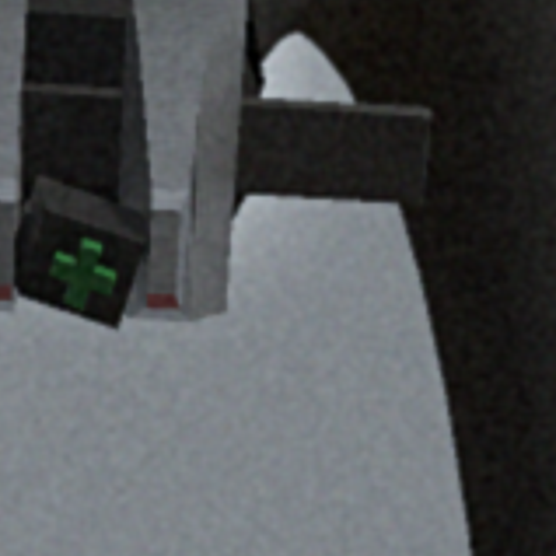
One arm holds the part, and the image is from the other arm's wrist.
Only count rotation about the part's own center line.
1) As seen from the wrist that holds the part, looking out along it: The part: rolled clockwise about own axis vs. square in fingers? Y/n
no
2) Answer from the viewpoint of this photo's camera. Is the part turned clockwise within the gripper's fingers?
yes
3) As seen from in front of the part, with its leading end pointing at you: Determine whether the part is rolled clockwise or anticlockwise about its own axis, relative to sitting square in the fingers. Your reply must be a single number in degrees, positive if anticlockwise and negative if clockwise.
-15
